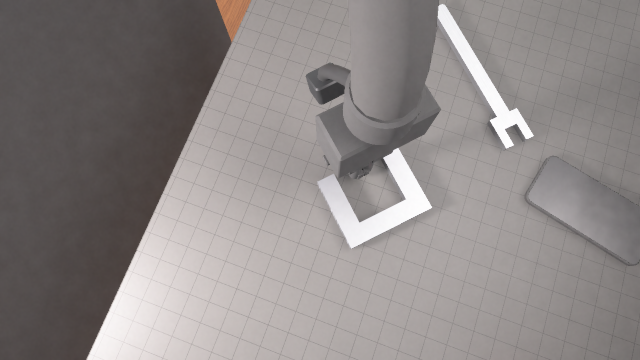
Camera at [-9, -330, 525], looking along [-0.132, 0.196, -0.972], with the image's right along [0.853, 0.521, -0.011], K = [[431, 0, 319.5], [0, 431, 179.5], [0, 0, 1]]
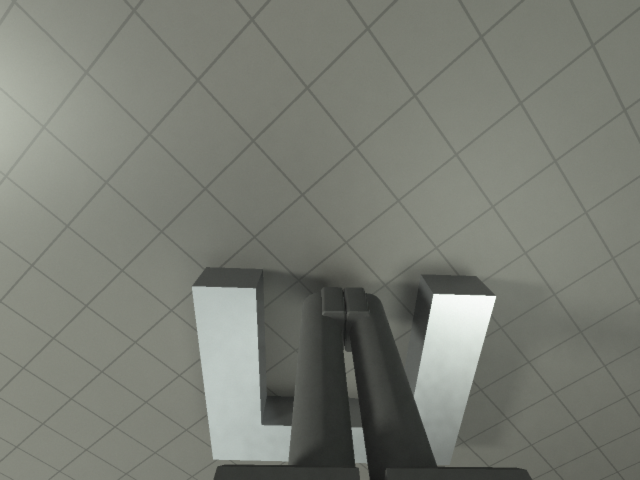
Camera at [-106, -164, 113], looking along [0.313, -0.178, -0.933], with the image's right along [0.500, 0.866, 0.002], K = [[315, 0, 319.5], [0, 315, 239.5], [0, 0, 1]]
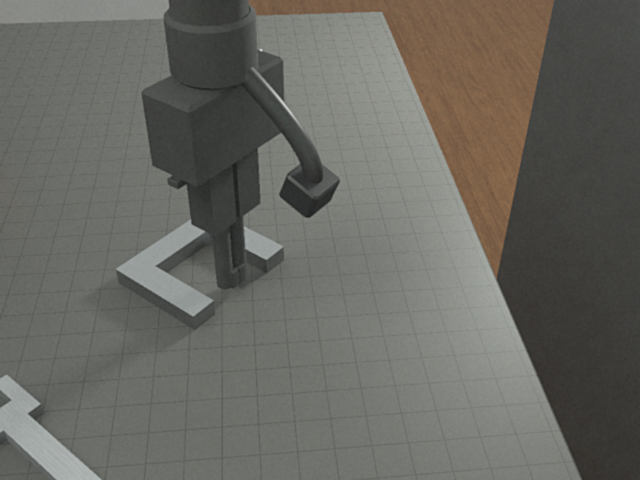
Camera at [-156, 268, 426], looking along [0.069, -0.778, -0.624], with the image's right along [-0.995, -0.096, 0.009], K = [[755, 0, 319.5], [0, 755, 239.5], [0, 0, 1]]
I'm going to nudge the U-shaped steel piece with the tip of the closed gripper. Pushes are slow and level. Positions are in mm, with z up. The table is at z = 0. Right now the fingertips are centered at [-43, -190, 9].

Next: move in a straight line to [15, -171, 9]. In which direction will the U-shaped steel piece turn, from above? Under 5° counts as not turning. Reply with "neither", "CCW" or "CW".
CW

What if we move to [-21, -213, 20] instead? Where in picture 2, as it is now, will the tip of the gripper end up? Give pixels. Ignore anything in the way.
[318, 389]

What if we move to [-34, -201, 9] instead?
[328, 334]
